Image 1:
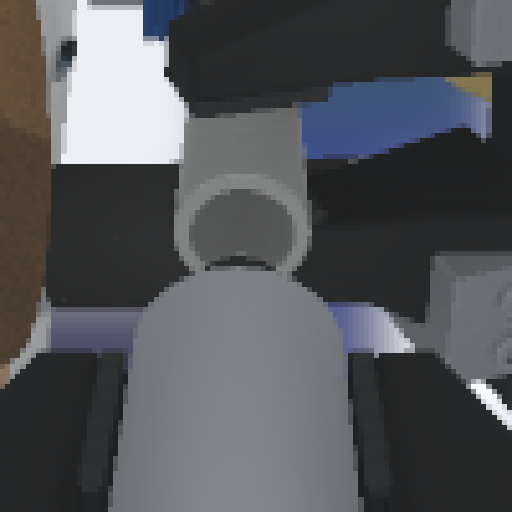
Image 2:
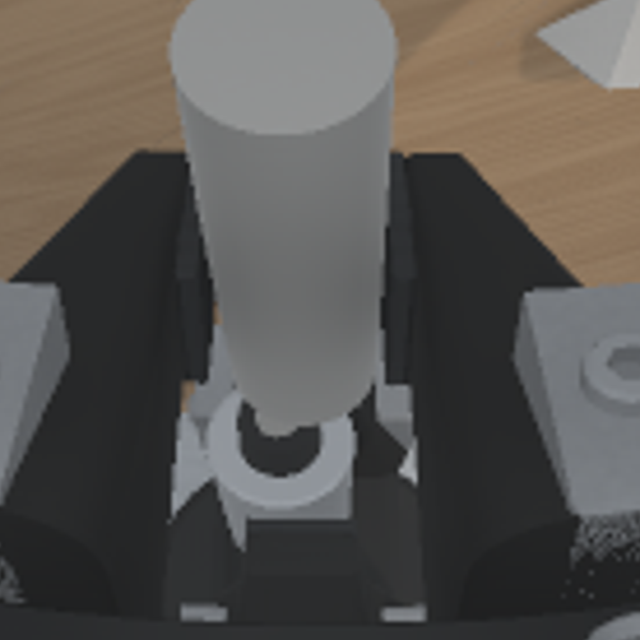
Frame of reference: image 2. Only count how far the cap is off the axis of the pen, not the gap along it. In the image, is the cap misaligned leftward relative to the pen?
No
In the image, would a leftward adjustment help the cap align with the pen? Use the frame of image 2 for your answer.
Yes
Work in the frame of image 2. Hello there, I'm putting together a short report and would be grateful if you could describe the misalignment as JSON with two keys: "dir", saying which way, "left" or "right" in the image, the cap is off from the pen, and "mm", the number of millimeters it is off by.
{"dir": "right", "mm": 3.3}
